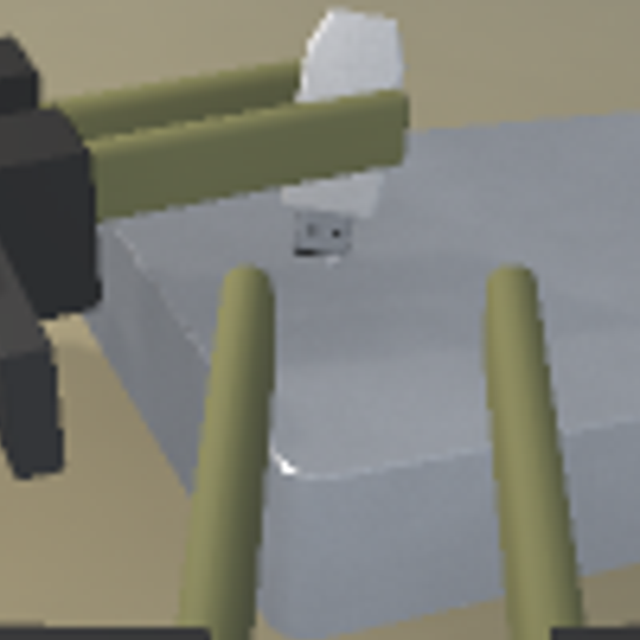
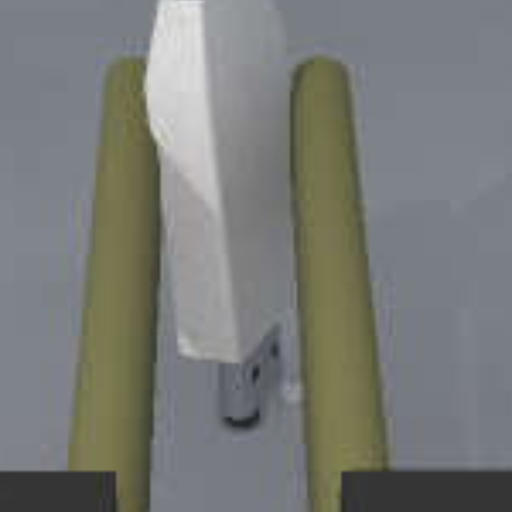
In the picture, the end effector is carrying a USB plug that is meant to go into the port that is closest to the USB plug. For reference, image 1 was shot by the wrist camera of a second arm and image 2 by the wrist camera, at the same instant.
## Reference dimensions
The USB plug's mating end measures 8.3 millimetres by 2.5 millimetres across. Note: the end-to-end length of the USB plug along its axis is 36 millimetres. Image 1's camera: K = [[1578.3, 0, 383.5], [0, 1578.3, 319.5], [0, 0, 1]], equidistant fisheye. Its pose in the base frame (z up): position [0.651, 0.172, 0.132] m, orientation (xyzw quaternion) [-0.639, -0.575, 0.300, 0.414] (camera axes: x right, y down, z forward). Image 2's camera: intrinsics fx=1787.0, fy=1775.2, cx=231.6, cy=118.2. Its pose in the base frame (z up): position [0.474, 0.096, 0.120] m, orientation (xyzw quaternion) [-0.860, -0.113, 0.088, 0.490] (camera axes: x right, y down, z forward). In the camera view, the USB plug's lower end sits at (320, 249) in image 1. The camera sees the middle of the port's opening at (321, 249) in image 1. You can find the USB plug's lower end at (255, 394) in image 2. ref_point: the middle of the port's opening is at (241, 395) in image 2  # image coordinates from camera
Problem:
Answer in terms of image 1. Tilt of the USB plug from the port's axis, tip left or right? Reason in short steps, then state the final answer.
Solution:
Tip at (320, 249)
30 mm back along its center line: (355, 58)
If it were straight, that would be at (336, 62)
The difference has a component of 19.5 px right
At about 6.92 px/mm, that's 19.5 / 6.92 = 2.8 mm
Its back end leans asin(2.8 / 30) = 5° that way, so its tip points left
Final answer: left
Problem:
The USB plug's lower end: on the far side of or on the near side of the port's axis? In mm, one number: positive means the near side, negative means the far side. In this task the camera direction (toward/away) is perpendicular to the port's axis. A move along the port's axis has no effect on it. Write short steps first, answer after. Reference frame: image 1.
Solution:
Image 1: tip at (320, 249), port at (321, 249)
Image 2: tip at (255, 394), port at (241, 395)
Let g be the gap along the axis, d the offset away from image 1's camera, and s the offset to the right in image 1
s ≈ -0.1 mm
In image 1 it looks -0.1 mm out along the axis: 0.9 g + 0.44 d = -0.1
In image 2 it looks 1.1 mm across the axis (right is positive): -0.89 d + 0.45 s = 1.1
Solving: g = 0.5 mm, d = -1.3 mm
Final answer: 1.3
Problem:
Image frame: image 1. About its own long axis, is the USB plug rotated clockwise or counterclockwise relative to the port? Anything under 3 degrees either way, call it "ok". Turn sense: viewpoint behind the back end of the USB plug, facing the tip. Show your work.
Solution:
Across its tip, its midline runs from (293, 245) to (347, 254)
Matched to the port, that would run from (295, 249) to (344, 249)
So it's rolled about 25° clockwise
Final answer: clockwise
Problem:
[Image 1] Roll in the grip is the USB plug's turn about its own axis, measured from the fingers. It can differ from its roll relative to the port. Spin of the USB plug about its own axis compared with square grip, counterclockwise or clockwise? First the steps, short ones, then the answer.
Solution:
Across its tip, its midline runs from (293, 245) to (347, 254)
Square in the fingers, that would run from (296, 249) to (344, 249)
So it's rolled about 26° clockwise
Final answer: clockwise
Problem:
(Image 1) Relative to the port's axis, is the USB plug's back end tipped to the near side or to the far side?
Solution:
far side
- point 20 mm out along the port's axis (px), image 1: (331, 127)
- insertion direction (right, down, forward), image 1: [-0.09, 0.87, 0.48]
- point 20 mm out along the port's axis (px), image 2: (232, 194)
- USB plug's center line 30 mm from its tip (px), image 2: (216, 58)
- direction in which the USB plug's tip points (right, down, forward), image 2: [0.10, 0.92, 0.38]
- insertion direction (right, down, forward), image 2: [0.04, 0.86, 0.50]
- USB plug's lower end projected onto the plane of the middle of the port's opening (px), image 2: (255, 400)
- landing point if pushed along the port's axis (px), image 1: (320, 252)
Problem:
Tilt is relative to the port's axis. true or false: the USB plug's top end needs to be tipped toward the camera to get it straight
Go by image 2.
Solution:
true
